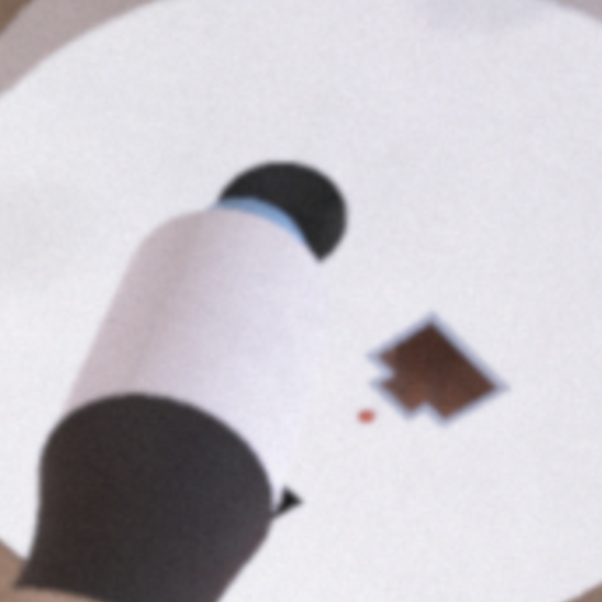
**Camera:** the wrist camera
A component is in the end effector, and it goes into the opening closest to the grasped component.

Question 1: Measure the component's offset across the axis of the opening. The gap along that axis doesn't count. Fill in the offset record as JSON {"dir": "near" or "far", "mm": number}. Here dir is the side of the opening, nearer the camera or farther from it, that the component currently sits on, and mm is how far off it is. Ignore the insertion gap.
{"dir": "near", "mm": 5.2}

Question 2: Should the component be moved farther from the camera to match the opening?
Yes

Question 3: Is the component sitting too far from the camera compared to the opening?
No

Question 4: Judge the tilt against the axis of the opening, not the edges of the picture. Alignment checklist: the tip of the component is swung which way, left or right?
right

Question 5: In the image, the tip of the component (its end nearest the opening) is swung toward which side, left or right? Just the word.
right

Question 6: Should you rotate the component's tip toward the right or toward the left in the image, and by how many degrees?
Toward the left, 8.4°

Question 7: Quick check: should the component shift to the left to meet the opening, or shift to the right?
It should shift to the right.

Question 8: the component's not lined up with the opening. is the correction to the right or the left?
to the right

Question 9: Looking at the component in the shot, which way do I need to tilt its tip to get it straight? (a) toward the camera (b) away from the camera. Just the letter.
a
